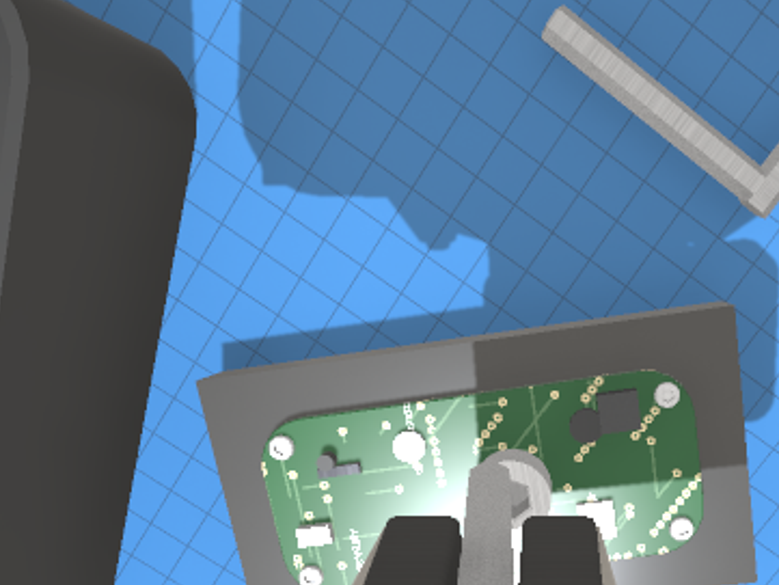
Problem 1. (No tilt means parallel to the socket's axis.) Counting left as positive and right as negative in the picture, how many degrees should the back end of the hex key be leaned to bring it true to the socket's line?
4°

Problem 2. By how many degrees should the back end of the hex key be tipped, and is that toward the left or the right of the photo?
4°, toward the left.

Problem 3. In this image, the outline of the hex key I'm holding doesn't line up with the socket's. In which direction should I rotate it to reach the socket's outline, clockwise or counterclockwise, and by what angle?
Counterclockwise, 8°.

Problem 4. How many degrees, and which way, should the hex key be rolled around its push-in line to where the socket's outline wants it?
8° counterclockwise.

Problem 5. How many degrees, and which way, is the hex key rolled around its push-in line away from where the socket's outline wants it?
8° clockwise.

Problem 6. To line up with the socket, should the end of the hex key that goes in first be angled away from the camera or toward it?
away

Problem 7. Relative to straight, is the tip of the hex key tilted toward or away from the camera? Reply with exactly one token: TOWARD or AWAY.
TOWARD

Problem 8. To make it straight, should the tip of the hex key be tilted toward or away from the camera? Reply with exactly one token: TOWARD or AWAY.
AWAY

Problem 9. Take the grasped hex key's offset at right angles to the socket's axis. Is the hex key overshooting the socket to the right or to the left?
left

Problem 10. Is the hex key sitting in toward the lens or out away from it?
in

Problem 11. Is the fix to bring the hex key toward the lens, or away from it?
Away from the lens, 11.1 mm.

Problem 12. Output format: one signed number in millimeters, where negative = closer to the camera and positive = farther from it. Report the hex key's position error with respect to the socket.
-11.1
